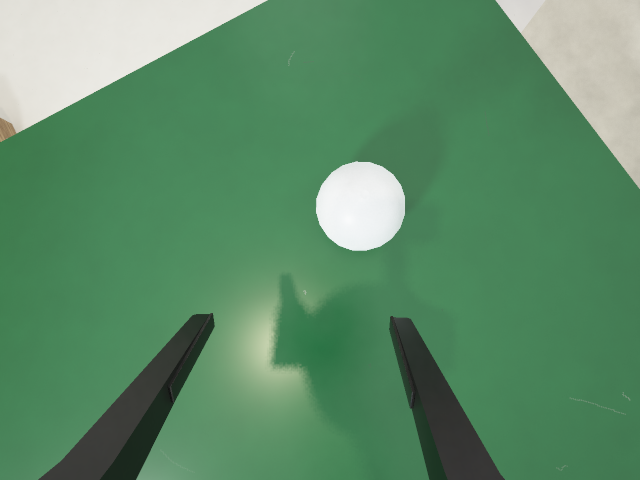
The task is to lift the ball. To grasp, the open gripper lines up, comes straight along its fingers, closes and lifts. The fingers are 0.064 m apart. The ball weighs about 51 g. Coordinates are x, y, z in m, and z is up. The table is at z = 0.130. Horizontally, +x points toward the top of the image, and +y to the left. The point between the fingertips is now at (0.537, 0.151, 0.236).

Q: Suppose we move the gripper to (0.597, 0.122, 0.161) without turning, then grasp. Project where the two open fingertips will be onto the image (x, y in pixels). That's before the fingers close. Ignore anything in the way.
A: (307, 208) and (412, 209)

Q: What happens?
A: It's held firmly, and lifts cleanly.

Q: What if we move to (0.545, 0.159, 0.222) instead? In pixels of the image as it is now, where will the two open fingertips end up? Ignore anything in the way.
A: (207, 298) and (363, 300)

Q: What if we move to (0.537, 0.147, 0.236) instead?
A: (226, 319) and (402, 322)

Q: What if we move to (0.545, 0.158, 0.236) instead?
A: (197, 297) and (370, 300)

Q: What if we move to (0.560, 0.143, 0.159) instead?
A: (273, 269) and (379, 270)
